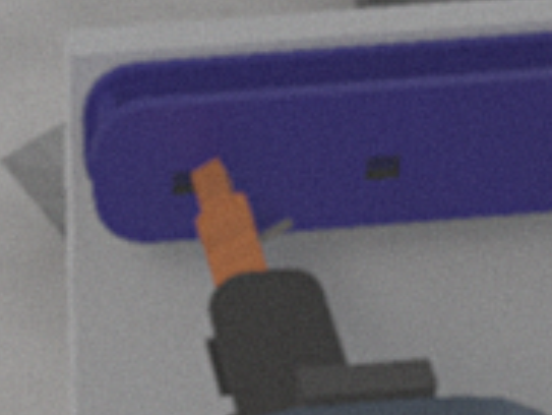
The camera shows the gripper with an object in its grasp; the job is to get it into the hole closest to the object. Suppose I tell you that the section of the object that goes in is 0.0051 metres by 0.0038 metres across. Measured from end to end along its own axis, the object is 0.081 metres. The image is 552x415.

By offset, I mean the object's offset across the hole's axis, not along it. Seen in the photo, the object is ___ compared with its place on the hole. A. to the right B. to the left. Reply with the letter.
A

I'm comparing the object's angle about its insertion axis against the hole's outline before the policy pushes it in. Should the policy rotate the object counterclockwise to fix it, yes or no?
No.

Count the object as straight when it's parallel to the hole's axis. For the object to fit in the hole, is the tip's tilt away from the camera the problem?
Yes

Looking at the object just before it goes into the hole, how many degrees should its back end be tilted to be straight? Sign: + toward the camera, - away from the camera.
-2°

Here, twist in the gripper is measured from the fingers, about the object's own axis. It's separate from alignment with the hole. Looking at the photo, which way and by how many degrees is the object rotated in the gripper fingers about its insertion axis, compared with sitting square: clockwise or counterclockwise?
counterclockwise, 30°

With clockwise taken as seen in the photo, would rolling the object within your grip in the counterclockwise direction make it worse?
Yes
